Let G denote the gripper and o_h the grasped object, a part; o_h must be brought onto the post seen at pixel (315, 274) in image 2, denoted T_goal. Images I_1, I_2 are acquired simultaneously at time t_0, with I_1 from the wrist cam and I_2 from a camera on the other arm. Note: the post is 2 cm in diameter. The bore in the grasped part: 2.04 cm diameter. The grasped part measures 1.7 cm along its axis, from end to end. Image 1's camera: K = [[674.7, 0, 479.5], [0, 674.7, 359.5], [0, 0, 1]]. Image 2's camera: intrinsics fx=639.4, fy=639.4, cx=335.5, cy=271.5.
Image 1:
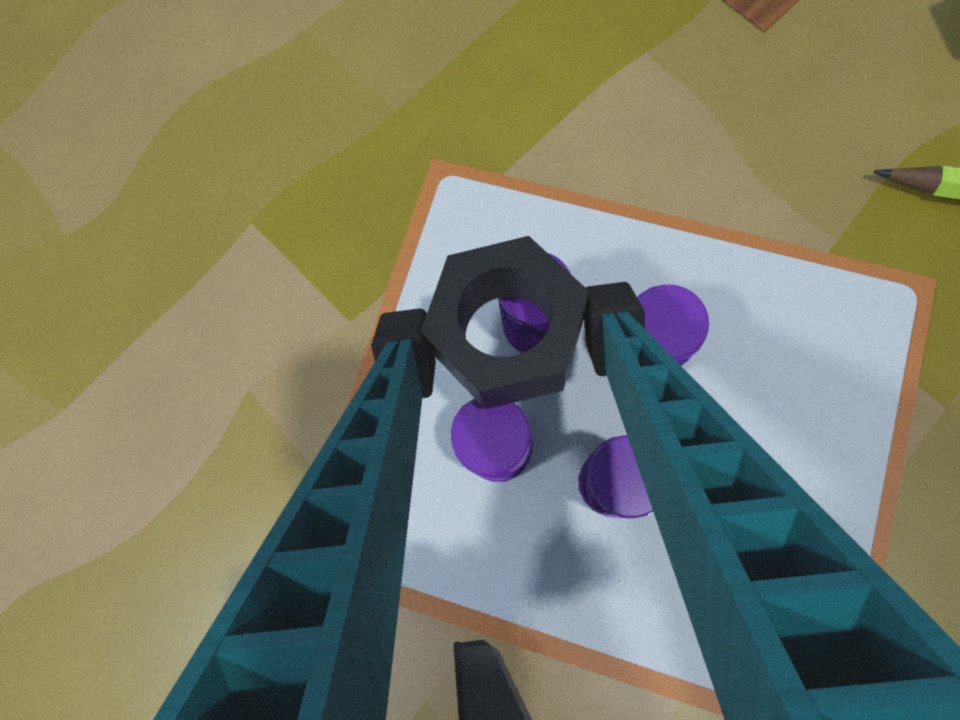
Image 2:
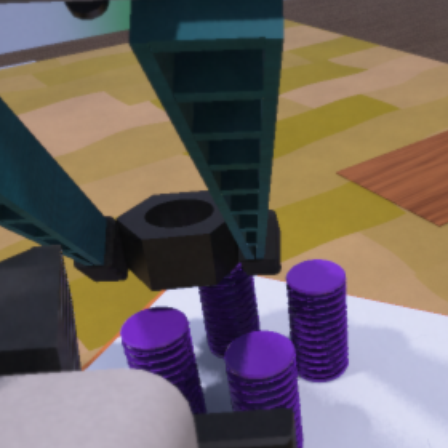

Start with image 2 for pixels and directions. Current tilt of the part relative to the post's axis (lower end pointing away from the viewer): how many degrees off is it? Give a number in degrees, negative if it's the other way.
-4
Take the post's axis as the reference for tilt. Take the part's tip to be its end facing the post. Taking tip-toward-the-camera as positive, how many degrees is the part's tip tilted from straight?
4 degrees
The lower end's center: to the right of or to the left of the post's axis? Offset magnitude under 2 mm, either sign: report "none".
Left
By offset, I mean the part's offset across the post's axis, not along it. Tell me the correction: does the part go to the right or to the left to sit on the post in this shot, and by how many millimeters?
To the right, 39 millimeters
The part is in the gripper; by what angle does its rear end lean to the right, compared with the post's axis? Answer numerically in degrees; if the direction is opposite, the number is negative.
1
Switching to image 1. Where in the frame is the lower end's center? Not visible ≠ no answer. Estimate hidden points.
(508, 336)
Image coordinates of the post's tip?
(669, 320)
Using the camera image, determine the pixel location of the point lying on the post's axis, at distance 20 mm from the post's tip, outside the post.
(687, 295)
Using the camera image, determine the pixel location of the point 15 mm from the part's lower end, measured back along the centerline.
(505, 314)
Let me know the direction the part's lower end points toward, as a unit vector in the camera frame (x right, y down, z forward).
[0.09, 0.29, 0.95]
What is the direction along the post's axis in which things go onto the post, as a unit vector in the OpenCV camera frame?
[0.08, 0.22, 0.97]
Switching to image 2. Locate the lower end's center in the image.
(187, 262)
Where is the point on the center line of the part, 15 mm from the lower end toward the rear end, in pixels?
(180, 218)
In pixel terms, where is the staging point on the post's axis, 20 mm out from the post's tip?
(312, 220)
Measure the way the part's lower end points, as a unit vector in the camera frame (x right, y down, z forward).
[0.03, 0.87, 0.50]
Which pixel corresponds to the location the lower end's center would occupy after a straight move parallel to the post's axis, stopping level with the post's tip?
(191, 281)
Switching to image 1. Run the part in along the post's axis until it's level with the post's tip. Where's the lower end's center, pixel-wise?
(509, 343)
